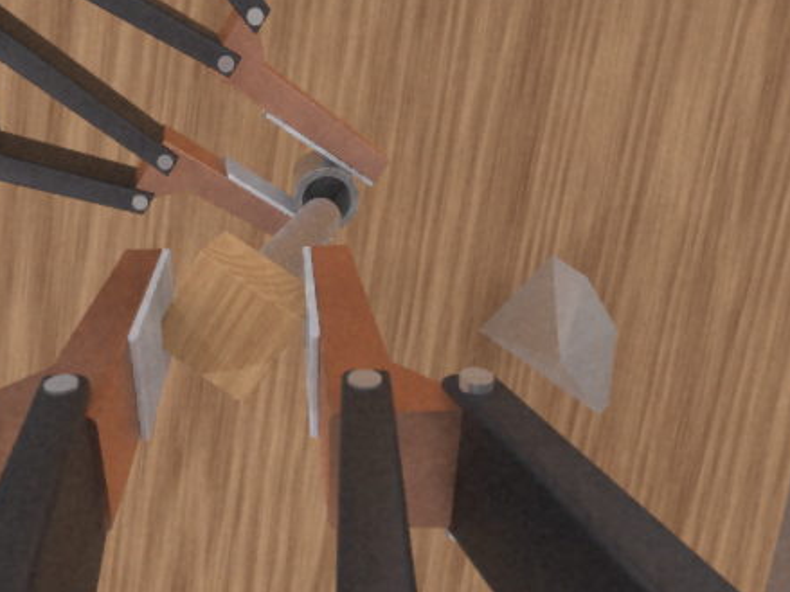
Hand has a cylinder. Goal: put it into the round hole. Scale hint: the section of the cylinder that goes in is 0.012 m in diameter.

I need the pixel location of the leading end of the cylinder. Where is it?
[320, 218]
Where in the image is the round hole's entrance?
[326, 200]
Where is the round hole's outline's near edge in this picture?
[321, 176]
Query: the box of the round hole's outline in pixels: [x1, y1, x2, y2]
[302, 176, 351, 224]
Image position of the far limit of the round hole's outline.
[331, 223]
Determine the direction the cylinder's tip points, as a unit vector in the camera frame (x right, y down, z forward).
[0.28, -0.38, 0.88]
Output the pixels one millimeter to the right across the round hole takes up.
3.2
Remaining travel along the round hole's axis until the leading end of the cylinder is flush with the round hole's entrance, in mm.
19 mm
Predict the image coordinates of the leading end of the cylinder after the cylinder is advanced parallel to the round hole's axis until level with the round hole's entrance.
[317, 200]
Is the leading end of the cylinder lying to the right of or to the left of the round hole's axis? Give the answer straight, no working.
left
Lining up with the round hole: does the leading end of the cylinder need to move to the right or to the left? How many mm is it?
3 mm right
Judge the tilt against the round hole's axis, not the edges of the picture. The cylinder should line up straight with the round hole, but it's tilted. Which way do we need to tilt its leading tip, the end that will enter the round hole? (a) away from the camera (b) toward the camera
b
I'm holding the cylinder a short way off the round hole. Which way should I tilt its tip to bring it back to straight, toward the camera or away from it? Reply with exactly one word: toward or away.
toward
